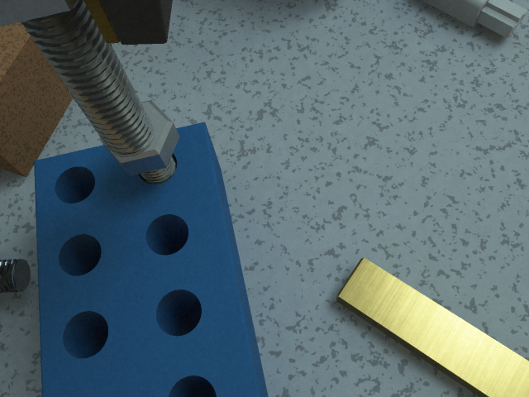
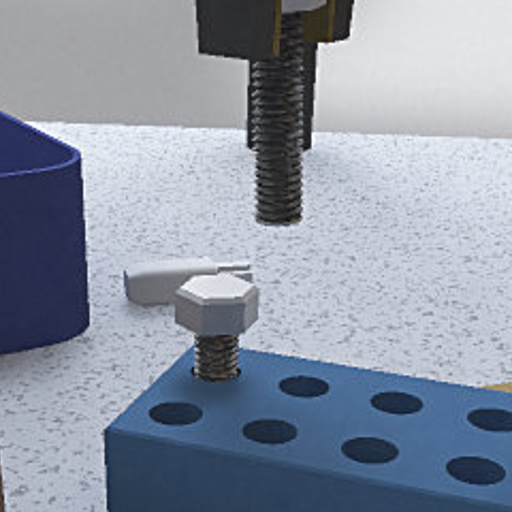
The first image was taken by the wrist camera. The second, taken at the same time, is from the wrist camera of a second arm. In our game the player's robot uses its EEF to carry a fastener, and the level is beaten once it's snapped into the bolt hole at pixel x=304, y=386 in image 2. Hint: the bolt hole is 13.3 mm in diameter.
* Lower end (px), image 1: x=130, y=137
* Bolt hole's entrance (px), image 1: x=167, y=234
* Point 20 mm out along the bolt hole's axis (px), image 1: x=148, y=209
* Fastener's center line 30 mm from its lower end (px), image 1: x=77, y=48
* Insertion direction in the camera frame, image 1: [0.07, 0.40, 0.91]
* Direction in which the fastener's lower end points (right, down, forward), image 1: [0.09, 0.44, 0.89]
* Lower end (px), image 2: x=278, y=220
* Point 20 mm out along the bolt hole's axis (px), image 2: x=309, y=312
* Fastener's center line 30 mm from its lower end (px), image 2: x=278, y=86
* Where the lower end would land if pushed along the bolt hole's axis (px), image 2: x=270, y=376
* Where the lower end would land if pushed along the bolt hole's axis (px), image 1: x=171, y=203
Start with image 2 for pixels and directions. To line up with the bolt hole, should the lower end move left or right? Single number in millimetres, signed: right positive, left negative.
8.7
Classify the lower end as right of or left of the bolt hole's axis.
Left
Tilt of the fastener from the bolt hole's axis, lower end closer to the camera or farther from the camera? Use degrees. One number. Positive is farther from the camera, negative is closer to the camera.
0
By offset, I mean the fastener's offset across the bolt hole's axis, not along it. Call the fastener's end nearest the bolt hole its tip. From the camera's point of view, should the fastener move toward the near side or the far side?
Toward the near side.
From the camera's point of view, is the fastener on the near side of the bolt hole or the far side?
The far side.
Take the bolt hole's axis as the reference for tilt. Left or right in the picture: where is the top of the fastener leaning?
Left
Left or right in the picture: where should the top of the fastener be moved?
Right
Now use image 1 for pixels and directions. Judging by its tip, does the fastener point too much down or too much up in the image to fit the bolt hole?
down
